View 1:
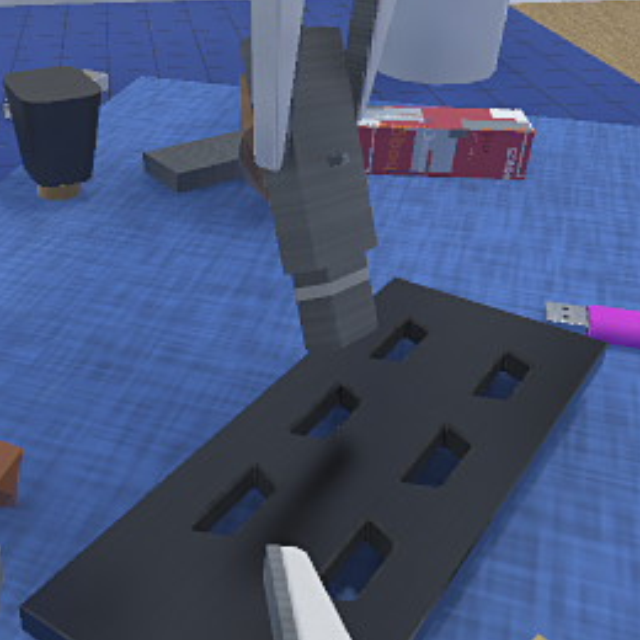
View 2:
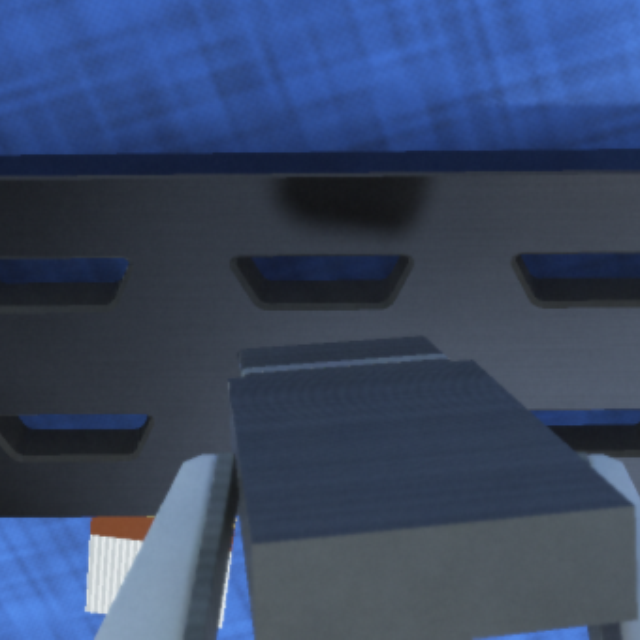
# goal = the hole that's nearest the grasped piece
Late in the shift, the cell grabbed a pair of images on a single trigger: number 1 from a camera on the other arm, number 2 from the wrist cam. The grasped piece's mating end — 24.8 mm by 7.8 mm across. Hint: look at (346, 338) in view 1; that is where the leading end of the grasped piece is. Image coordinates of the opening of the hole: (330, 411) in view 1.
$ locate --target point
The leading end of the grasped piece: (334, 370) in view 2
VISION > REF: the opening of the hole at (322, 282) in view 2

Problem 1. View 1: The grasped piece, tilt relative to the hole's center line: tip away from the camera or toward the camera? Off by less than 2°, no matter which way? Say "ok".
Toward
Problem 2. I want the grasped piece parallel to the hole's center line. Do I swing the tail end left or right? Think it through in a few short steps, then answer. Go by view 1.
Tip at (346, 338)
50 mm back along its center line: (307, 124)
If it were straight, that would be at (372, 132)
The difference has a component of 67.8 px left
At about 4.75 px/mm, that's 67.8 / 4.75 = 14.3 mm
Its tail end leans asin(14.3 / 50) = 17° that way, so its tip points right
Answer: Right
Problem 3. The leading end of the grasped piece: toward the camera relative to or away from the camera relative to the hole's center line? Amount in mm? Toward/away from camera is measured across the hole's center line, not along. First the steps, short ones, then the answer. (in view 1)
View 1: tip at (346, 338), hole at (330, 411)
View 2: tip at (334, 370), hole at (322, 282)
Let g be the gap along the axis, d the offset away from view 1's camera, and s the offset to the right in view 1
s ≈ 1.8 mm
In view 1 it looks 17.5 mm out along the axis: 0.8 g + 0.6 d = 17.5
In view 2 it looks 11.2 mm out along the axis: 0.54 g - 0.45 d + 0.71 s = 11.2
Solving: g = 20.2 mm, d = 2.2 mm
Answer: 2.2 mm away
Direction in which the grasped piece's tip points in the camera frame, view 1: [0.21, 0.96, 0.16]
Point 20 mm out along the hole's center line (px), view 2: (313, 365)
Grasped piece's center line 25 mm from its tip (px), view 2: (361, 420)
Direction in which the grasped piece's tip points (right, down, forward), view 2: [-0.18, -0.07, 0.98]
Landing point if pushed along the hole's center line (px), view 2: (341, 286)
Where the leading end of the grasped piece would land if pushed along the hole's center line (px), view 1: (338, 407)
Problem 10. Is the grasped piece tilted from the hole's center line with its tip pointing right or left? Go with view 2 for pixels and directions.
Left
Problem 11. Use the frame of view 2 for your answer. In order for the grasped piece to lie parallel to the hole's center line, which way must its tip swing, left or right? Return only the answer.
Right
